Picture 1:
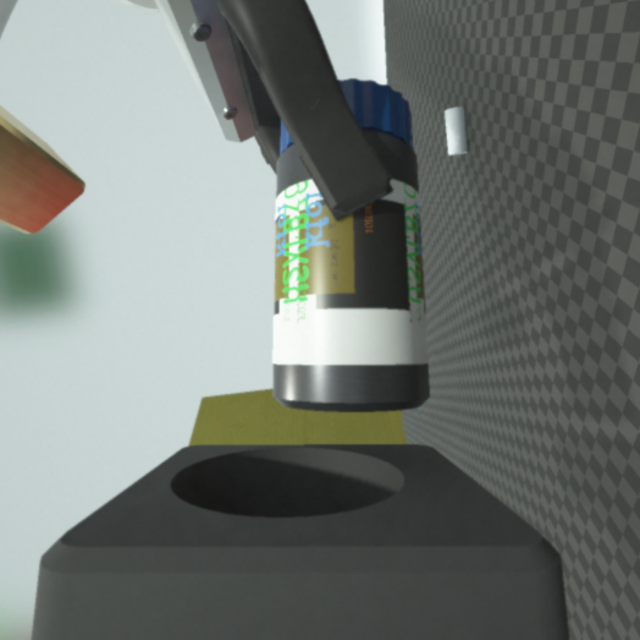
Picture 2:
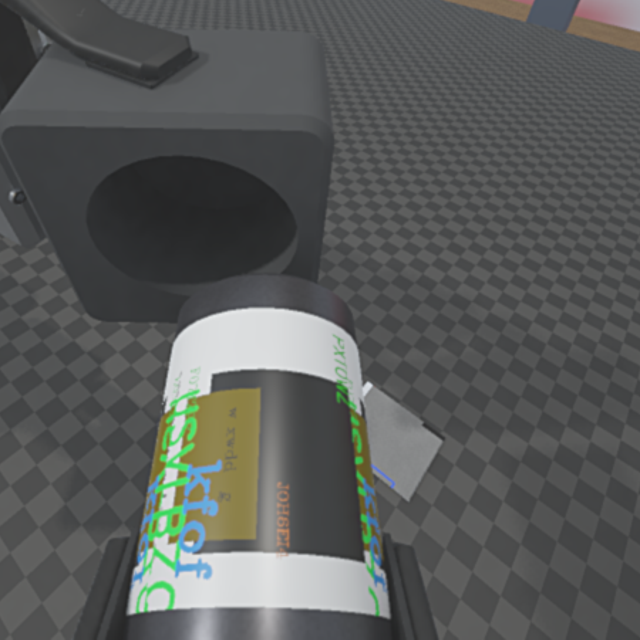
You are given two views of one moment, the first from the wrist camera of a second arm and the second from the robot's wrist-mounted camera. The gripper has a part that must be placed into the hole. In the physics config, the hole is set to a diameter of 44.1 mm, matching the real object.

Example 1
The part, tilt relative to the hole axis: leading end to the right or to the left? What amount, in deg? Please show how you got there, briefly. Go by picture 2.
Leading end at [266, 319]
30 mm back along its center line: [262, 471]
If it were straight, that would be at [260, 471]
The difference has a component of 1.6 px to the right
At about 5.82 px/mm, that's 1.6 / 5.82 = 0.3 mm
Its rear end leans asin(0.3 / 30) = 1° that way, so its leading end points to the left
Answer: Left, 1°
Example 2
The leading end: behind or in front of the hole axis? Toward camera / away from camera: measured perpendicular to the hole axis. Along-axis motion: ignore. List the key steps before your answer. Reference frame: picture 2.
Picture 2: leading end at [266, 319], hole at [193, 237]
Picture 1: leading end at [350, 403], hole at [289, 473]
Let g be the gap along the axis, d the offset away from picture 2's camera, and s the offset to the right in picture 2
s ≈ 17.1 mm
In picture 2 it looks 14.8 mm out along the axis: 0.76 g + 0.65 d - 0.07 s = 14.8
In picture 1 it looks 14.3 mm across the axis (right is positive): 0.98 d + 0.18 s = 14.3
Solving: g = 11.3 mm, d = 11.5 mm
Answer: Behind
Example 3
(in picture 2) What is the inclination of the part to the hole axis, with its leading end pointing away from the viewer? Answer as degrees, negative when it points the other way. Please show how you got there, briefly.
If it were straight, the part would be seen about 58° from end-on
It's seen about 58° from end-on
Its rear end leans 58 - 58 = 0°
Answer: 0
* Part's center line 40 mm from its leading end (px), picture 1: [347, 240]
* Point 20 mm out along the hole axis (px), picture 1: [290, 368]
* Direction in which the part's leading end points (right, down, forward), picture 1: [0.00, 0.98, -0.20]
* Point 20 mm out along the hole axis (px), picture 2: [178, 319]
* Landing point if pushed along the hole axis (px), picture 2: [267, 277]
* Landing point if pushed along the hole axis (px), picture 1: [351, 453]
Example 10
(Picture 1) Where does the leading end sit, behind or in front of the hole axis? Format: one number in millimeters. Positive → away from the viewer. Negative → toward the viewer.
15.9
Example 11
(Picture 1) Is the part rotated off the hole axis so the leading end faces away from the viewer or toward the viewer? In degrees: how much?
Toward, 1°
